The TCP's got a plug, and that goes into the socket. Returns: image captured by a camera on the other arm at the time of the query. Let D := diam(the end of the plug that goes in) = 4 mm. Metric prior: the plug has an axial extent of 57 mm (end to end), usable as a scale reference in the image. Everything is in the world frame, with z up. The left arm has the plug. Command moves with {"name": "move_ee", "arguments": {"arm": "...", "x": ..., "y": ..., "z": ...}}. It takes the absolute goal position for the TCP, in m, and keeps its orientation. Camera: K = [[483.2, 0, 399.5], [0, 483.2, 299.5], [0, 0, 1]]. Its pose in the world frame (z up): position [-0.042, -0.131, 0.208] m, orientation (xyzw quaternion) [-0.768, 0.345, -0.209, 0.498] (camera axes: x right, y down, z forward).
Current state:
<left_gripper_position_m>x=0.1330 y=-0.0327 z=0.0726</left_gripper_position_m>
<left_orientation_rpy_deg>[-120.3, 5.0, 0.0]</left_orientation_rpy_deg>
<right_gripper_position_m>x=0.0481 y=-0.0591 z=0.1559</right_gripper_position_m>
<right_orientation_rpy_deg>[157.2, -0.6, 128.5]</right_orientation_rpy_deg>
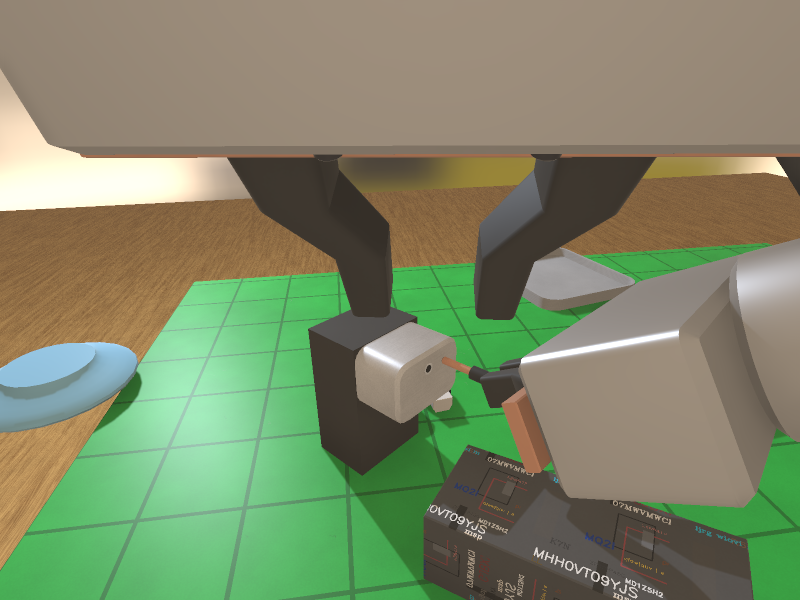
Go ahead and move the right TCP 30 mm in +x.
{"name": "move_ee", "arguments": {"arm": "right", "x": 0.0781, "y": -0.0591, "z": 0.1559}}

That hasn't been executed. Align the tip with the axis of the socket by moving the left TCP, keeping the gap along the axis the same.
{"name": "move_ee", "arguments": {"arm": "left", "x": 0.1212, "y": -0.0327, "z": 0.0727}}
